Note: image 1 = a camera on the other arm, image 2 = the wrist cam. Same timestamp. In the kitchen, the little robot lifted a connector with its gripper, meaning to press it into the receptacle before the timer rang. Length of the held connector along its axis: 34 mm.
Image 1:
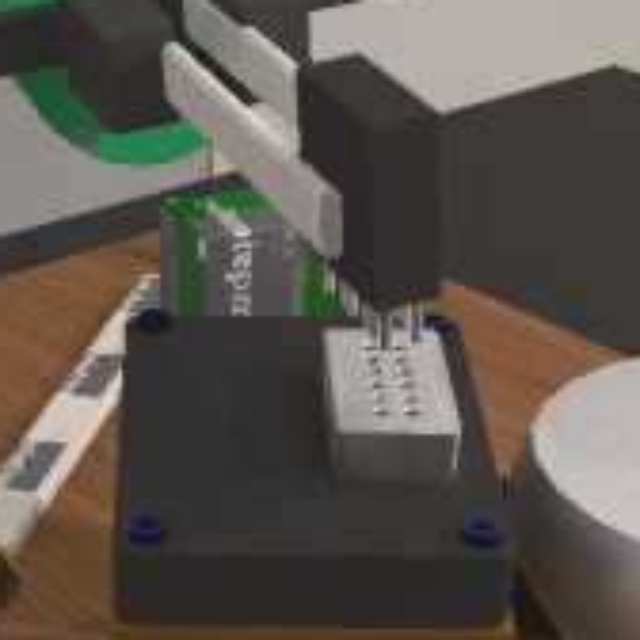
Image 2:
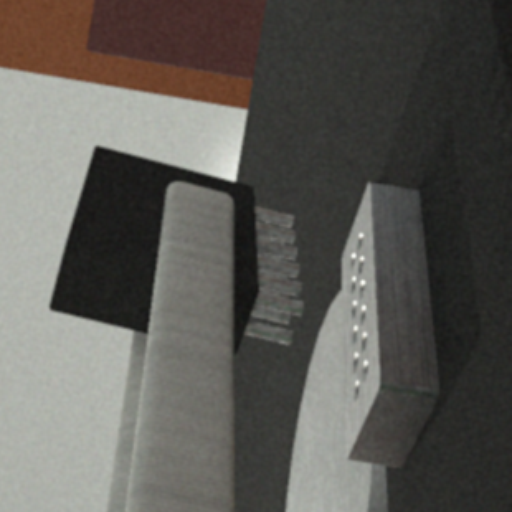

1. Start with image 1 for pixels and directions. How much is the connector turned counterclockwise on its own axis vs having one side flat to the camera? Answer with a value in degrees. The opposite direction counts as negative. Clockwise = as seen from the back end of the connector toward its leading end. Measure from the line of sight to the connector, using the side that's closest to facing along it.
+21

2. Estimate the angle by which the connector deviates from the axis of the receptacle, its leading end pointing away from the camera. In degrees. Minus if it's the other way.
+2

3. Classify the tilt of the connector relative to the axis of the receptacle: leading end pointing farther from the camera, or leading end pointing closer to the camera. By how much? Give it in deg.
2° farther

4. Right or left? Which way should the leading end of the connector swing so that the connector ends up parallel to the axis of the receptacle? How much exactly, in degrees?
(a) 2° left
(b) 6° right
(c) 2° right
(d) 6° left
d

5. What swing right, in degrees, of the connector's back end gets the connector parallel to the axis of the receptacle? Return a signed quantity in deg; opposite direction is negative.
+6

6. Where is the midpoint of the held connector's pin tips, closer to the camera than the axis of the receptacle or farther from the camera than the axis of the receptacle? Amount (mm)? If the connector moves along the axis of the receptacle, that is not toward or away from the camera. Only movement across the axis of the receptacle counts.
2 mm closer

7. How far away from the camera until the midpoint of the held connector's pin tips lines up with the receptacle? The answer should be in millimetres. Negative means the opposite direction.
+2

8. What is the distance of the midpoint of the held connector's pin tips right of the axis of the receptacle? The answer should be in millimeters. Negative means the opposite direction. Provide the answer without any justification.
-4

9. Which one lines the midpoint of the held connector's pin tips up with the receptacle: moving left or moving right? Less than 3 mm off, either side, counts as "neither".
Right

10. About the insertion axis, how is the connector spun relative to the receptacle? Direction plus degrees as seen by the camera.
CCW 18°

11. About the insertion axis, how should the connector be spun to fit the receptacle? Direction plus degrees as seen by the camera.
CW 18°
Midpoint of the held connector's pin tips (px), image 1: [372, 314]
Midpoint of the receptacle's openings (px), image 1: [390, 378]
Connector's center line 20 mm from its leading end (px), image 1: [368, 187]
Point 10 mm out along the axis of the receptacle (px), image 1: [395, 319]
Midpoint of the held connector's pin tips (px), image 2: [291, 275]
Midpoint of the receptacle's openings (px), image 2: [358, 313]
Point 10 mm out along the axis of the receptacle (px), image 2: [295, 302]
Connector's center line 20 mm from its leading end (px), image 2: [166, 244]
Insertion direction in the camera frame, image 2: [0.98, 0.17, 0.05]
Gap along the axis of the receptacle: 12 mm
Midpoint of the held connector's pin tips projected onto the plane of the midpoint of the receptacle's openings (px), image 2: [364, 287]
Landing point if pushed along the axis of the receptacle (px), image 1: [366, 382]

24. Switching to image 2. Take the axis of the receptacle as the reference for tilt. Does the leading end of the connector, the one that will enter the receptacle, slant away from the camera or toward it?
away
